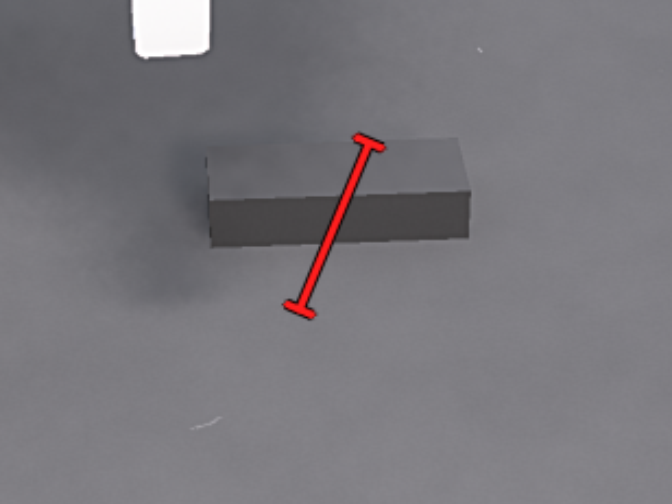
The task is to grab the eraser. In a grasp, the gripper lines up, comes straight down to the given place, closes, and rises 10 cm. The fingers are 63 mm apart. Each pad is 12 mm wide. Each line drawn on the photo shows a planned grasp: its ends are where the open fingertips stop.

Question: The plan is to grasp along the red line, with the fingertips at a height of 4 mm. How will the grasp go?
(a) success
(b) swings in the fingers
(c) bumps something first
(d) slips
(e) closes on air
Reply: a
